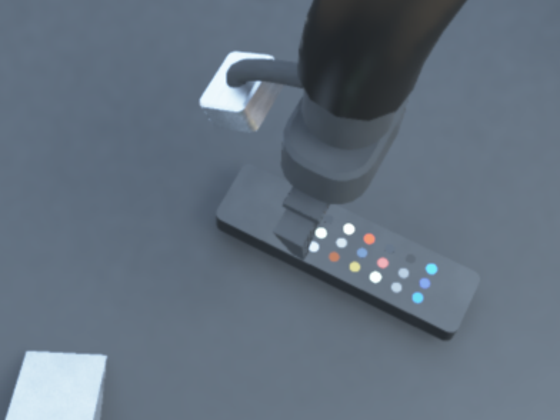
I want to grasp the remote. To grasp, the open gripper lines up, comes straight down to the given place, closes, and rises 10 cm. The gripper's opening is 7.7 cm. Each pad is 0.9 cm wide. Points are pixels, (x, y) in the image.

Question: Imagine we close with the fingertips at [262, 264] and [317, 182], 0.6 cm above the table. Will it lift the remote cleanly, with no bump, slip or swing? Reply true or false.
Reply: true
